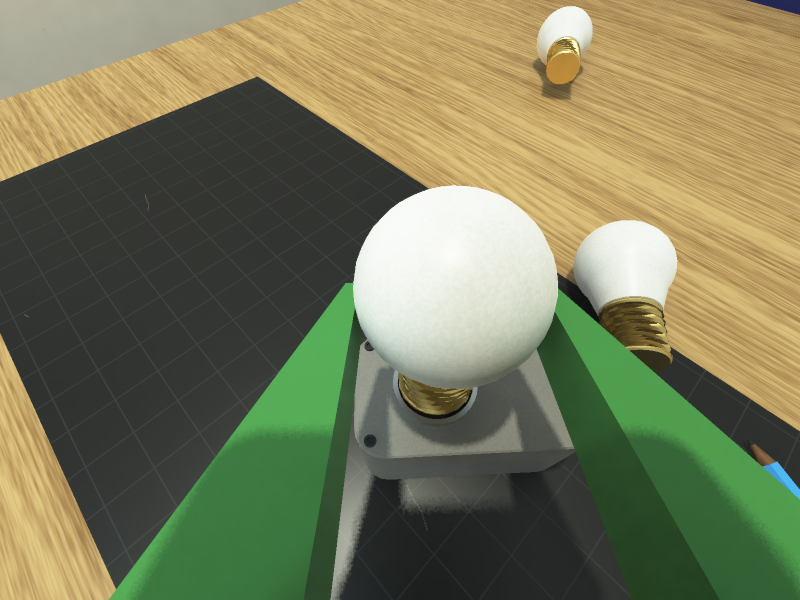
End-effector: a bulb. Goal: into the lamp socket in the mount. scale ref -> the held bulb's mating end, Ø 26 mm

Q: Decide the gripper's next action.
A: It's lined up and straight, so slide it straight in.
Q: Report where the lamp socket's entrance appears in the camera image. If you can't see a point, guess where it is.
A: (435, 381)
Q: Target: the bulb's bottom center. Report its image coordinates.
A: (435, 380)
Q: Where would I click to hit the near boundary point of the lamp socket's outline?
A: (428, 418)
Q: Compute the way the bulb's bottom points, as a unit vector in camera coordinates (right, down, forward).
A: [0.00, 0.55, 0.84]
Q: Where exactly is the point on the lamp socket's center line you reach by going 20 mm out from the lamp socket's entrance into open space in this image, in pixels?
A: (440, 356)
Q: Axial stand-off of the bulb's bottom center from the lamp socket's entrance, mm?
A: 1.2 mm
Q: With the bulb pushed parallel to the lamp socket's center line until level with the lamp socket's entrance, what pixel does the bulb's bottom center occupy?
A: (434, 381)
